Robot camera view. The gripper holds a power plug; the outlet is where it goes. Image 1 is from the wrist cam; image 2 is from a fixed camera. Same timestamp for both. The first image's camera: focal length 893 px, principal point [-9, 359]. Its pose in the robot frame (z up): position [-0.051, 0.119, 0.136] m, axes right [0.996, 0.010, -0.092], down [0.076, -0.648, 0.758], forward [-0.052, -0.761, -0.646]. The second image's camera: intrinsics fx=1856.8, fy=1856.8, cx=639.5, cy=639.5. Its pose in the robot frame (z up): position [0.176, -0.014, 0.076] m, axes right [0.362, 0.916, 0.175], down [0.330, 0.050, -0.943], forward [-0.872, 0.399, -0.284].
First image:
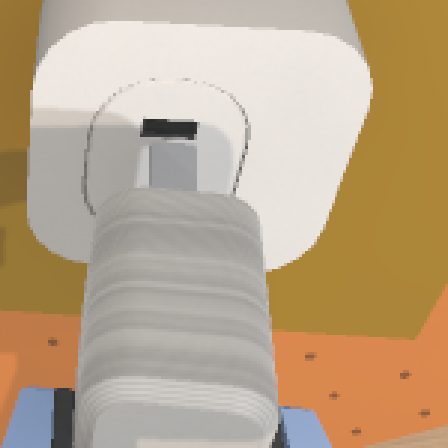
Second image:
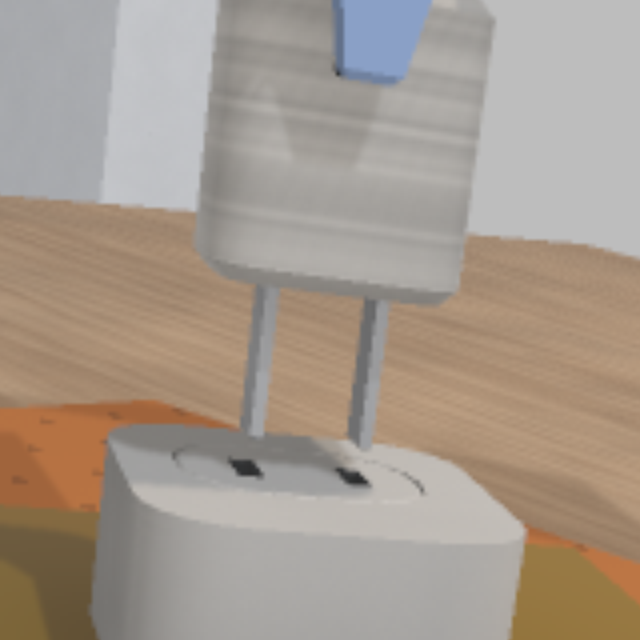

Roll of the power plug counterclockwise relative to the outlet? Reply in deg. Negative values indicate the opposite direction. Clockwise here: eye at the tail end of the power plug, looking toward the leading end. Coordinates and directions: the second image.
0.0

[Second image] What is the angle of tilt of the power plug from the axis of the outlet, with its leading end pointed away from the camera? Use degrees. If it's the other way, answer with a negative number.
-2.1

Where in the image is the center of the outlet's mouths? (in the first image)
[162, 165]

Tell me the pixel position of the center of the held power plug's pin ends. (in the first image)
[165, 181]

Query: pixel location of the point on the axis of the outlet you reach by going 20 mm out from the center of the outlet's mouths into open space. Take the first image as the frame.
[167, 256]

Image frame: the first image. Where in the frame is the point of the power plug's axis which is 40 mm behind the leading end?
[164, 394]

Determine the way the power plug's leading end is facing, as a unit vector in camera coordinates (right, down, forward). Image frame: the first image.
[0.13, -0.75, 0.64]

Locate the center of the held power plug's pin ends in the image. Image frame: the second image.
[305, 440]

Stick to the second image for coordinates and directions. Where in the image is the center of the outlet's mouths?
[300, 472]

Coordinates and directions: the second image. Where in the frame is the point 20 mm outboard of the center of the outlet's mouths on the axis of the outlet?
[321, 303]

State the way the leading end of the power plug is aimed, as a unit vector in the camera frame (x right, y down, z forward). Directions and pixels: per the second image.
[-0.16, 0.95, 0.25]

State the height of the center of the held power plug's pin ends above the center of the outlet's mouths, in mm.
4.0 mm

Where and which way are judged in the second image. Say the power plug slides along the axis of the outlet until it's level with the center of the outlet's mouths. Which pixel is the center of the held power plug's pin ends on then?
[301, 473]

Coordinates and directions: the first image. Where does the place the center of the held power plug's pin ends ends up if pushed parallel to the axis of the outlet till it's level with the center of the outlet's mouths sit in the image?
[164, 165]
